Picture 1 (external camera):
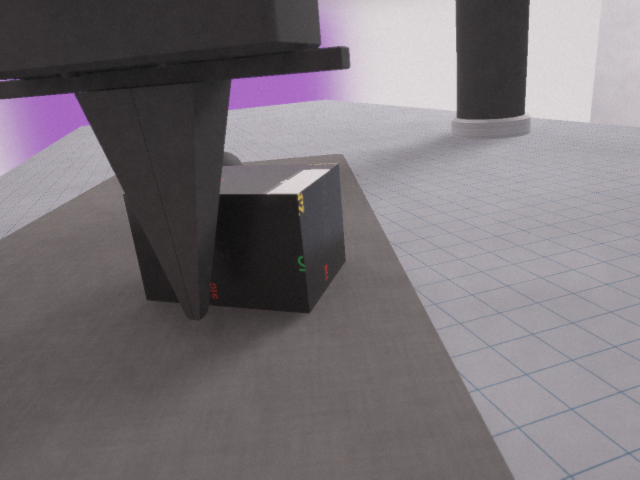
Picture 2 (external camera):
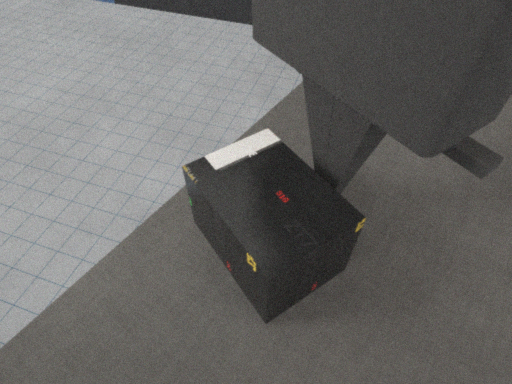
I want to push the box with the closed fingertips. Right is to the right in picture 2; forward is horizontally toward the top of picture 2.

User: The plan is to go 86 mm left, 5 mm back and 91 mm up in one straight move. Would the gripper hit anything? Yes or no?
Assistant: Yes
